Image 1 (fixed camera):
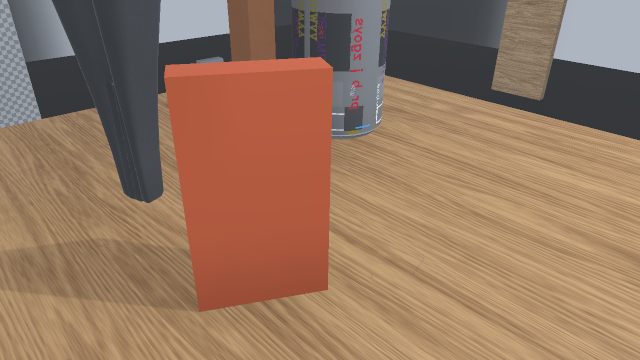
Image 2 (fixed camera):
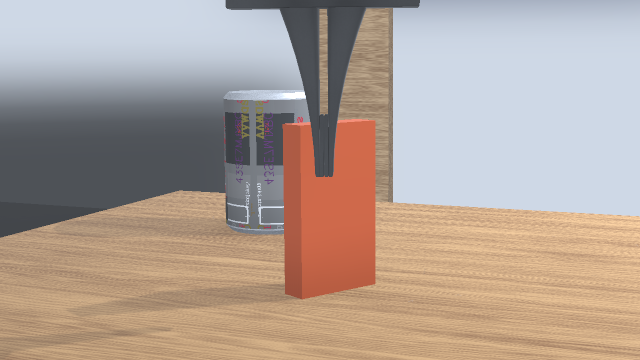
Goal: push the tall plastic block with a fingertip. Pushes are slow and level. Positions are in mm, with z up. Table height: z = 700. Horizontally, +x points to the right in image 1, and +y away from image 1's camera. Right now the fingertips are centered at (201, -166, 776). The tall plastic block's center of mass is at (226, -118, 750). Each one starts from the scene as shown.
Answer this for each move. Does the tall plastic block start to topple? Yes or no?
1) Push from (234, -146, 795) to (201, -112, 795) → Yes
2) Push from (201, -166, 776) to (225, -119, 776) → Yes
